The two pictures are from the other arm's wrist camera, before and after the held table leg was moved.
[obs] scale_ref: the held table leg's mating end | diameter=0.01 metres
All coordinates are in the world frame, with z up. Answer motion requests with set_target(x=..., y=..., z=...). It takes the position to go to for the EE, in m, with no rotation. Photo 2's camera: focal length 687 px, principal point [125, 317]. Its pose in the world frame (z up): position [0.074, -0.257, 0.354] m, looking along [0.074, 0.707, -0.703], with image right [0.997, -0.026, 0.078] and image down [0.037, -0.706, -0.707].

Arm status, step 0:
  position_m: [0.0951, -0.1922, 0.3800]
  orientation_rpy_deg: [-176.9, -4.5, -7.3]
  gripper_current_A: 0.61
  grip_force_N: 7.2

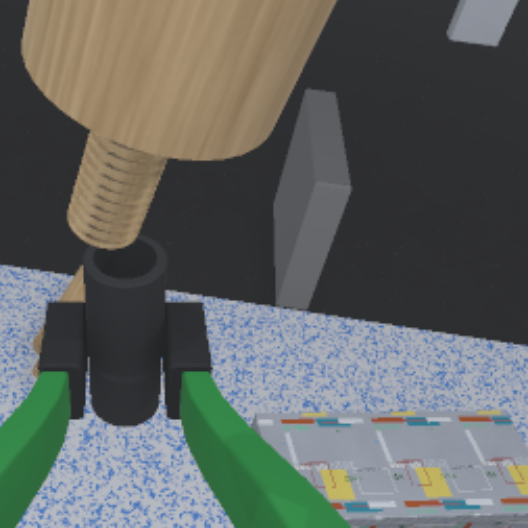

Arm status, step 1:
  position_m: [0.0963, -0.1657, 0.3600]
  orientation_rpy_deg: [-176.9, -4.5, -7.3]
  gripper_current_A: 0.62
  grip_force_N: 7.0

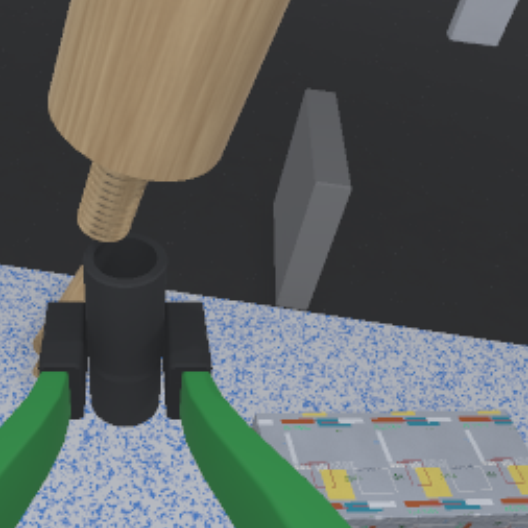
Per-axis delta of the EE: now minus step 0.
[0.0012, 0.0265, -0.0200]

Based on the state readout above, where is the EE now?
[0.0963, -0.1657, 0.3600]

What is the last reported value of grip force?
7.0 N
